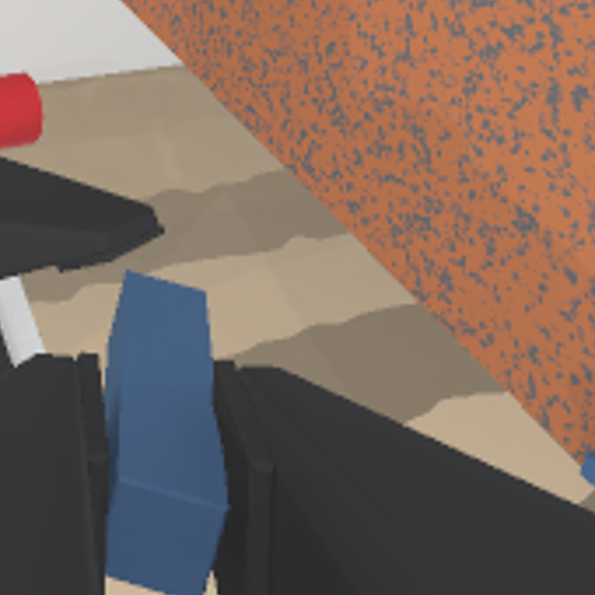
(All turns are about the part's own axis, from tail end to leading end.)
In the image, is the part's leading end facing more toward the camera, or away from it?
Away
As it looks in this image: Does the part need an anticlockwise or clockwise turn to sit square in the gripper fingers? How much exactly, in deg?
10.5° anticlockwise
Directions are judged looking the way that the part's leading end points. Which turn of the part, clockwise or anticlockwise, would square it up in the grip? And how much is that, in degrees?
10.5° anticlockwise
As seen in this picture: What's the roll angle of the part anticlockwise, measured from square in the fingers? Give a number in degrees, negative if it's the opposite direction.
-10.5
